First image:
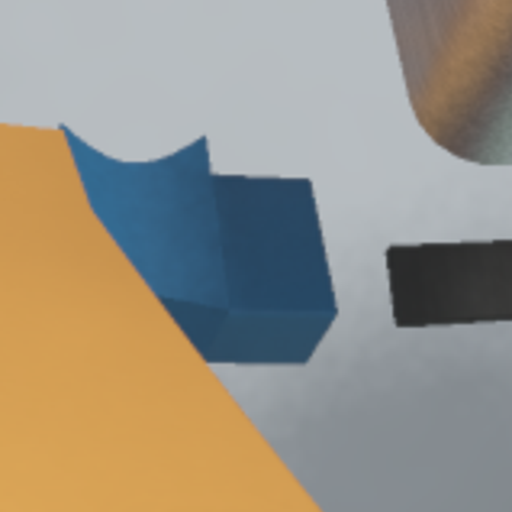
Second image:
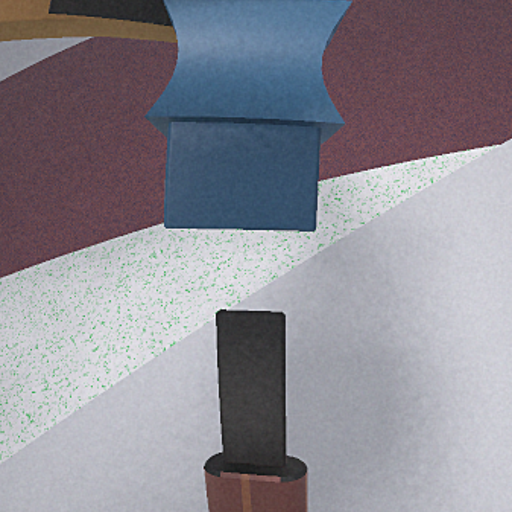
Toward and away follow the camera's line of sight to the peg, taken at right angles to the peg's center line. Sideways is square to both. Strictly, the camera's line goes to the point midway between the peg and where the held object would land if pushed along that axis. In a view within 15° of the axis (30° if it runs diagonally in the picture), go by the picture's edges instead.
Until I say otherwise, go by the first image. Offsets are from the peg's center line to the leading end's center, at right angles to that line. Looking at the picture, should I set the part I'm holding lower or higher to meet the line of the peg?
lower

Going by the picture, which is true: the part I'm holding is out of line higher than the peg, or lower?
higher

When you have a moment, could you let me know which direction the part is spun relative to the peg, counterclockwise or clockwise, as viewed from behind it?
Counterclockwise

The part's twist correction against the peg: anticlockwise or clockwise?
The twist correction is clockwise.

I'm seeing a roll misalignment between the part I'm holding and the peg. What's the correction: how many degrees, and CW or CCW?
13.6° CW

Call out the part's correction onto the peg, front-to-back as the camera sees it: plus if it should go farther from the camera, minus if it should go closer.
+5.1 mm

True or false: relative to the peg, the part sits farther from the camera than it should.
False

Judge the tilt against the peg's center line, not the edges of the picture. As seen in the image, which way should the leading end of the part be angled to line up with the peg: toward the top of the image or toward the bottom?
top
